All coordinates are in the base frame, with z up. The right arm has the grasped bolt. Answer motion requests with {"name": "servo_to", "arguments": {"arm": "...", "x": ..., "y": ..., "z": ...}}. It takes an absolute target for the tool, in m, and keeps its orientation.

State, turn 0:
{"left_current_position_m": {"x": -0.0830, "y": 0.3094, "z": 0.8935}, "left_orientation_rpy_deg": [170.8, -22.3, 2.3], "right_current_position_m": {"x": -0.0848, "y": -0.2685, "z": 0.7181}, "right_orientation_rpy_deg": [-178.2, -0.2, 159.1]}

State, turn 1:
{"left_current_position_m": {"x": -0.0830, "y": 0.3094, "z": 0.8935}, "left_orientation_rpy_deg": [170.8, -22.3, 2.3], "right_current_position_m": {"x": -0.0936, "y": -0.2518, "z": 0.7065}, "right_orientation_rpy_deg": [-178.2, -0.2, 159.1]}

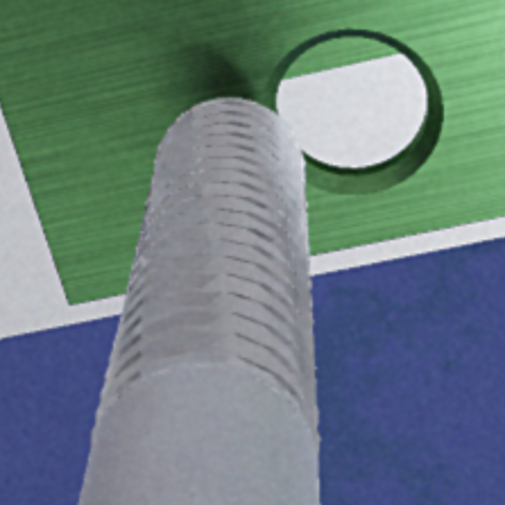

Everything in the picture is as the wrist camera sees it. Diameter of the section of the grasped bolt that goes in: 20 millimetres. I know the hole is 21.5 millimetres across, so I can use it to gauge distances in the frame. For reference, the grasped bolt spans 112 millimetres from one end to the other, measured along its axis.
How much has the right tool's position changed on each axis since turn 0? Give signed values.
{"x": -0.0088, "y": 0.0167, "z": -0.0116}
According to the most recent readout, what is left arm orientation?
[170.8, -22.3, 2.3]
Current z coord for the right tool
0.7065
